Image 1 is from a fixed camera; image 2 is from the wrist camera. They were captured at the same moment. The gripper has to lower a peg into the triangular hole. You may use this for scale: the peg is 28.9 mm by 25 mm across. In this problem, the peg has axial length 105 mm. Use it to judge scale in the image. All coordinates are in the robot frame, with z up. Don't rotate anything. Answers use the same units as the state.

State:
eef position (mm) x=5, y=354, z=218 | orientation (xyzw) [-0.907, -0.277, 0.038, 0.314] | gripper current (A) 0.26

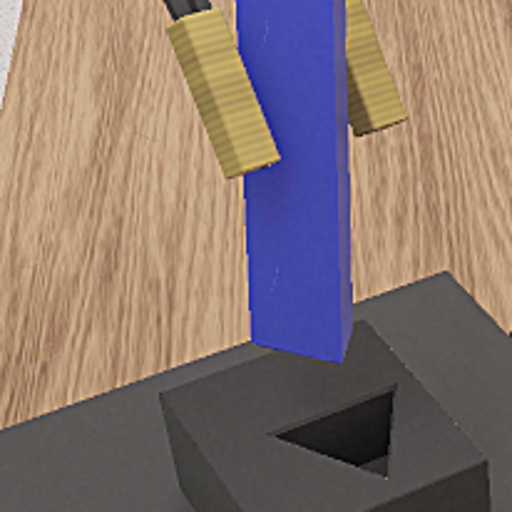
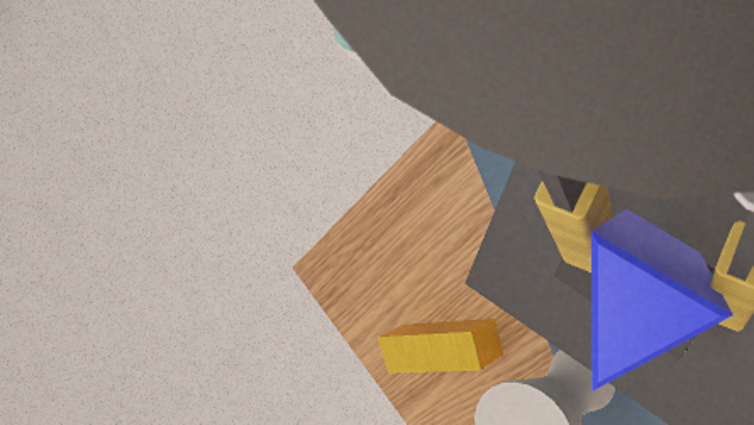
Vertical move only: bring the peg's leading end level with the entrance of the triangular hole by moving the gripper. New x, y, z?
x=5, y=354, z=196

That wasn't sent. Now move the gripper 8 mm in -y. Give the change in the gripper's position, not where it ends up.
x=0, y=-8, z=0
